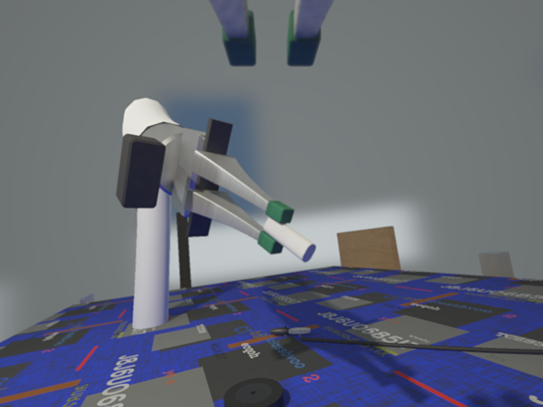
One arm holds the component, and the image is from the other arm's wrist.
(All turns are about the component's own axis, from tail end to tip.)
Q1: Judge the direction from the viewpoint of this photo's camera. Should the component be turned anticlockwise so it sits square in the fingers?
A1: Yes

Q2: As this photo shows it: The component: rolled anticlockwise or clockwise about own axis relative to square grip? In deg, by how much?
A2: Clockwise, 16°

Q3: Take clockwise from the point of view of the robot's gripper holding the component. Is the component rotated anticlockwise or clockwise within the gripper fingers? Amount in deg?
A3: Anticlockwise, 16°
